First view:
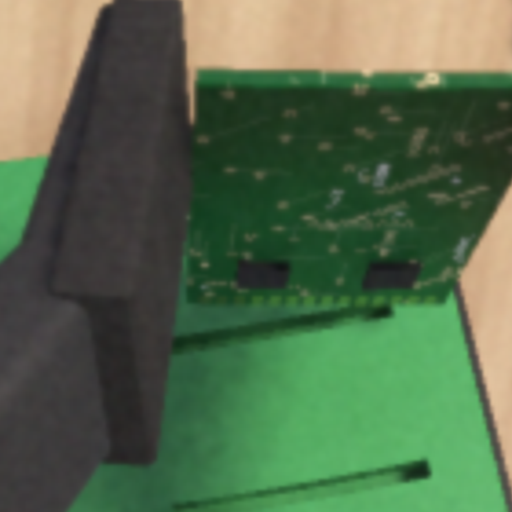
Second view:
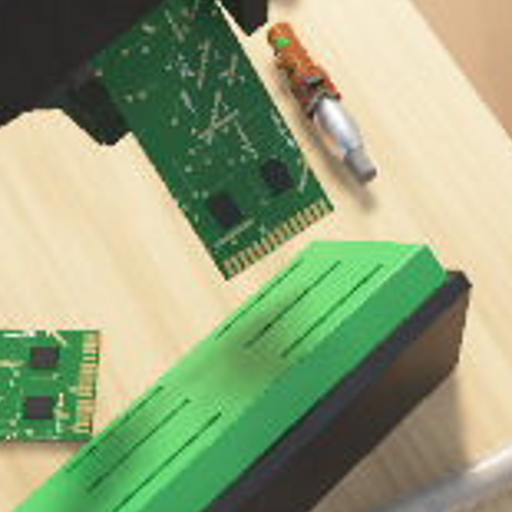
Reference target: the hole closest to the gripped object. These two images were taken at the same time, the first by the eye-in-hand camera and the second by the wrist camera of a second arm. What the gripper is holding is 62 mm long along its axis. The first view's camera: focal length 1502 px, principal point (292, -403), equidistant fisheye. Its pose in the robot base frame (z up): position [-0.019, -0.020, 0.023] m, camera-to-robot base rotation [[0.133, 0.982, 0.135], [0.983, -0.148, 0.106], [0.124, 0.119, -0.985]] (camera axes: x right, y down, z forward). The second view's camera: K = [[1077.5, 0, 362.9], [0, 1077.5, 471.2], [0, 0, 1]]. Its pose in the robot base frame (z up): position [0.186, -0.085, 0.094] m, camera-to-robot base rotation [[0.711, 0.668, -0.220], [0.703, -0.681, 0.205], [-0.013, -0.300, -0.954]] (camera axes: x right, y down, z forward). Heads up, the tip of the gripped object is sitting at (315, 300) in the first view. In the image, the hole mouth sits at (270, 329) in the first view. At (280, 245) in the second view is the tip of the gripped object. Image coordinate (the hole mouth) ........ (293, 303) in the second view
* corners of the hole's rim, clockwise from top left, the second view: (243, 346), (338, 260), (342, 261), (247, 347)
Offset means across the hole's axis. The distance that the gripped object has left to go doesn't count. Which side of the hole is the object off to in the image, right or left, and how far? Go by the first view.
Right, 6 mm
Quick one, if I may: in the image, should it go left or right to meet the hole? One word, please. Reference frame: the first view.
left
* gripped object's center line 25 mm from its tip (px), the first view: (336, 231)
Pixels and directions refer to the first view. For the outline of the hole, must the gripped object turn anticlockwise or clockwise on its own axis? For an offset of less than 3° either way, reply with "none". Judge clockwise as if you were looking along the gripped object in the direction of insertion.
anticlockwise
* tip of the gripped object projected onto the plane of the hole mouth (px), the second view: (312, 287)
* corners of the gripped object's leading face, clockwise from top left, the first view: (186, 291), (443, 292), (443, 305), (185, 304)
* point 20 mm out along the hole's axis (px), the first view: (263, 286)
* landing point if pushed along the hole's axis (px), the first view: (316, 326)
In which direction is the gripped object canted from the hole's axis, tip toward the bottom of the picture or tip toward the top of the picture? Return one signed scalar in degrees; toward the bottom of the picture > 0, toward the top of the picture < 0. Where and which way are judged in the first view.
1
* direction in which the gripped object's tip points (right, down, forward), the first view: [-0.07, 0.69, 0.72]
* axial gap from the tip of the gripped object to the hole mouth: 13 mm
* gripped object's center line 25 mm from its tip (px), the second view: (222, 148)
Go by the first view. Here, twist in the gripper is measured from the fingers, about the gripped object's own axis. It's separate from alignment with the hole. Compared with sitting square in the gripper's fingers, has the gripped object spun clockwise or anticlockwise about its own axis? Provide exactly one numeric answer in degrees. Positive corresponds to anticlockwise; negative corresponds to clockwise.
3
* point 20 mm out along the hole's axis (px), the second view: (242, 235)
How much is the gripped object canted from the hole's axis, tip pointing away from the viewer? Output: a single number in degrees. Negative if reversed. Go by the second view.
-2
